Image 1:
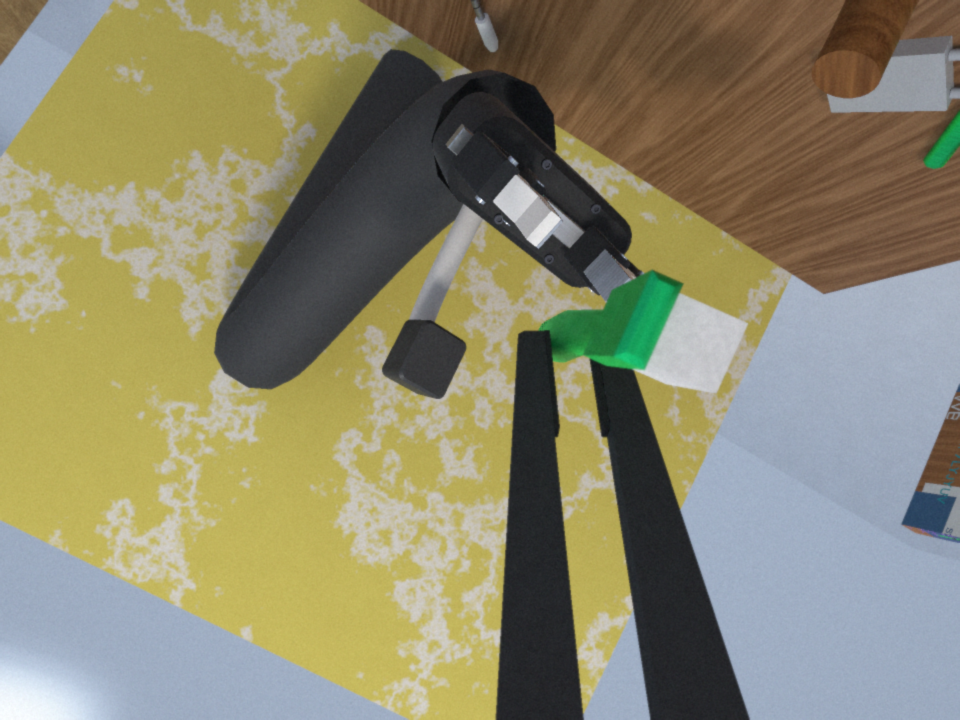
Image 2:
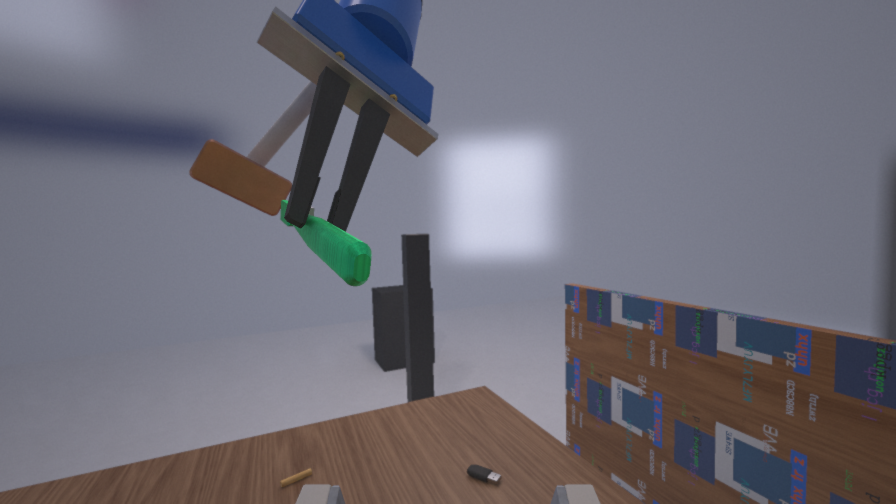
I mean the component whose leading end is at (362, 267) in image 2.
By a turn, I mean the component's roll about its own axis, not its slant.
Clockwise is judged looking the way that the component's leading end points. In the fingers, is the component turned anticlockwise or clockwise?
Clockwise
